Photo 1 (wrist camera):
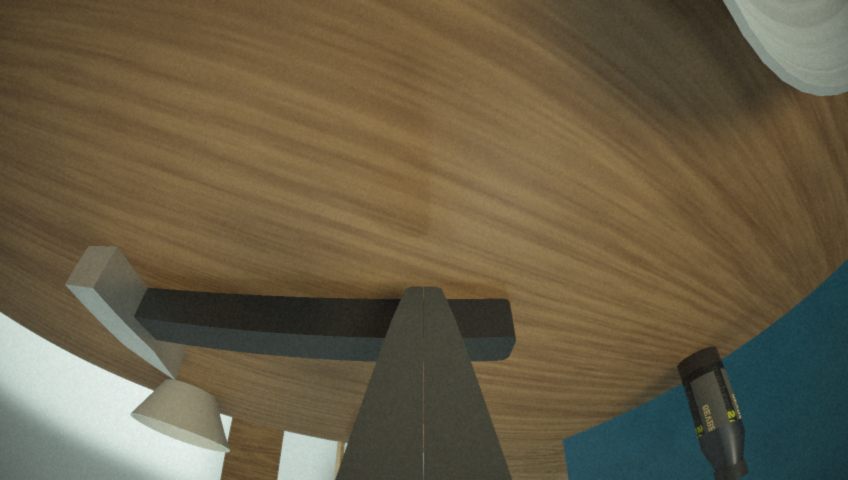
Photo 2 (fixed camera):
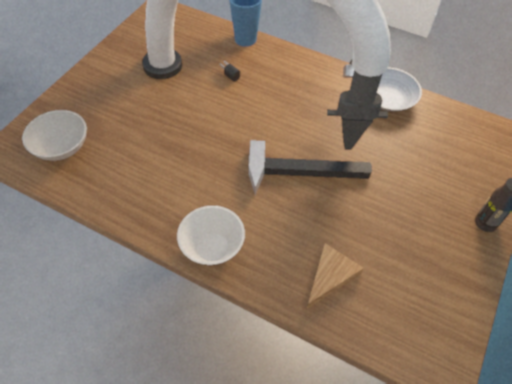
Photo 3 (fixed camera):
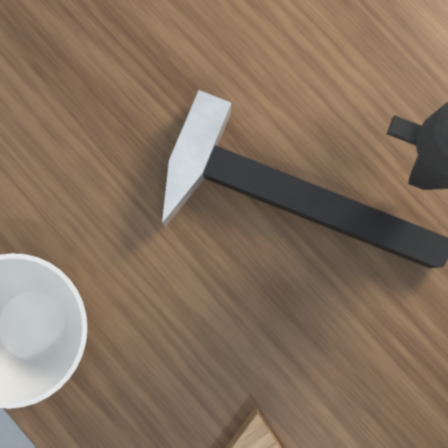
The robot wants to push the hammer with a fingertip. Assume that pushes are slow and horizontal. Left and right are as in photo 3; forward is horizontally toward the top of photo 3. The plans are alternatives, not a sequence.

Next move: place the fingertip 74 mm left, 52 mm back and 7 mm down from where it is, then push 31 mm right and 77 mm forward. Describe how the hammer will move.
It slides, and turns counterclockwise by about 30° (seen from above).

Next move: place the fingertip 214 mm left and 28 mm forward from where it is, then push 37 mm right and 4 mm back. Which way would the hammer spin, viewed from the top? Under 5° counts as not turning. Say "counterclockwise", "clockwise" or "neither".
neither

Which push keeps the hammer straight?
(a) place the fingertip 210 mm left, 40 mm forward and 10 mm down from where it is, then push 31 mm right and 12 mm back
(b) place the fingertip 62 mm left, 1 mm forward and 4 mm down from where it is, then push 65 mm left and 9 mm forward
(a)

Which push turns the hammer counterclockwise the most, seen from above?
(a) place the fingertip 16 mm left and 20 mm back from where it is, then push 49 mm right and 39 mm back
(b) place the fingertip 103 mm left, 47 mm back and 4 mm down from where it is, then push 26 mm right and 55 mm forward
(b)

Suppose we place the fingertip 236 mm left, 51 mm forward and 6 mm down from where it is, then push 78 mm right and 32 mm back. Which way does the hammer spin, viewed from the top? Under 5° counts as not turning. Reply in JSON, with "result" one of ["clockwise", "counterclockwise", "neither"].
{"result": "neither"}

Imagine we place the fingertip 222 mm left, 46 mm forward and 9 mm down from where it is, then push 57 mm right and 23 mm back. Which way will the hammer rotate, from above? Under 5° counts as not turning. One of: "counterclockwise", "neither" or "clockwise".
neither
